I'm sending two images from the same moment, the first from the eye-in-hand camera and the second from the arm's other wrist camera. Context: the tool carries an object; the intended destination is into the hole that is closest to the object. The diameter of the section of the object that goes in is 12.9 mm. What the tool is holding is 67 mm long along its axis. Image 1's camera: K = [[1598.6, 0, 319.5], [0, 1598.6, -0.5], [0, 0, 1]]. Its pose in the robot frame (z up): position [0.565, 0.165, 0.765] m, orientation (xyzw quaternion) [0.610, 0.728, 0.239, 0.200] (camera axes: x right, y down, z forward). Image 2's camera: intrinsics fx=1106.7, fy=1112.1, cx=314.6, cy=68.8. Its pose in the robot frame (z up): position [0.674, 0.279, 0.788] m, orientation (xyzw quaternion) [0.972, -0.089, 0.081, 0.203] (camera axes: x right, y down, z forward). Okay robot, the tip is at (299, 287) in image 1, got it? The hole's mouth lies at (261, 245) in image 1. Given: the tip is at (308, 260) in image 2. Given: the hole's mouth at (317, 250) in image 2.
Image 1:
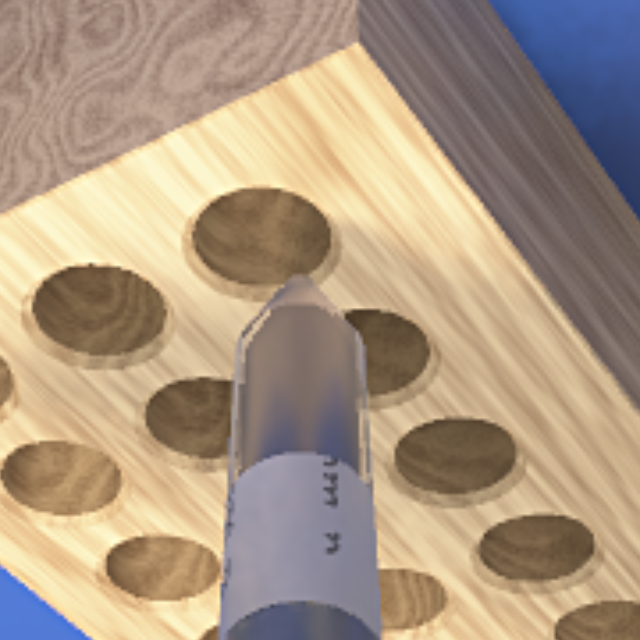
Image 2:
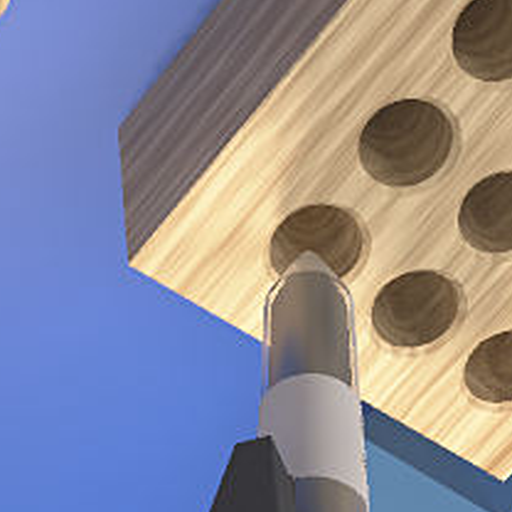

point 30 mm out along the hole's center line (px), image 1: (252, 472)
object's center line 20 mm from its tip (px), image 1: (299, 413)
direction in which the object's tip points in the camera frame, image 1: [-0.01, -0.43, 0.90]
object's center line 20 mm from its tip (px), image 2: (309, 347)
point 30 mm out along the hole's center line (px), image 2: (361, 368)
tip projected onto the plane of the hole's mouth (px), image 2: (299, 233)
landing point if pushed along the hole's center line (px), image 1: (300, 234)

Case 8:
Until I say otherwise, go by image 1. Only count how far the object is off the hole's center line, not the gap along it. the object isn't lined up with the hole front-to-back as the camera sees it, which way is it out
forward, toward the camera

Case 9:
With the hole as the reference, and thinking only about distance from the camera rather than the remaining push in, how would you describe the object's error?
Closer to the camera than the target

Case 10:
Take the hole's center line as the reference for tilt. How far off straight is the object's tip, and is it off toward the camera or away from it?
10.8°, away from the camera

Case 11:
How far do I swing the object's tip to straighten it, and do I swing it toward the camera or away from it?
10.8°, toward the camera

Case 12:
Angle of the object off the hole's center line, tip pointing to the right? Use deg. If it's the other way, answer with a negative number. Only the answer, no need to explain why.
-0.3

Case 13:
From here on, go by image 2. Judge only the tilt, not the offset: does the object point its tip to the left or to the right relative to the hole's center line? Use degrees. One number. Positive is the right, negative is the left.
10.8
